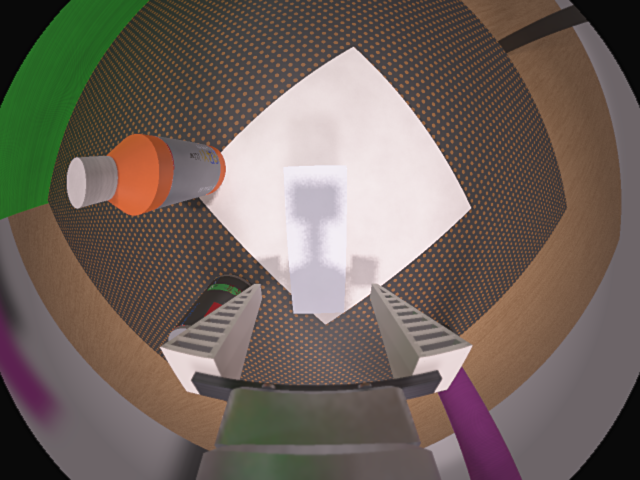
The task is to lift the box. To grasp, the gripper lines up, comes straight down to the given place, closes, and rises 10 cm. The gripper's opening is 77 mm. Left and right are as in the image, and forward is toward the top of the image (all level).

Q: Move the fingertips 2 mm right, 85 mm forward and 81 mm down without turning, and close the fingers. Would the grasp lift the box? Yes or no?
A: Yes

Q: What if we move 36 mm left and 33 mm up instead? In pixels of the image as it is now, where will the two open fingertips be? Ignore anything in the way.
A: (195, 315) and (320, 323)

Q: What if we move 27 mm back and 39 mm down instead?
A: (274, 294) and (358, 293)

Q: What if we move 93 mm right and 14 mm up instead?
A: (398, 300) and (482, 290)

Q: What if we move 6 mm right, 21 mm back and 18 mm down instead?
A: (276, 301) and (370, 300)
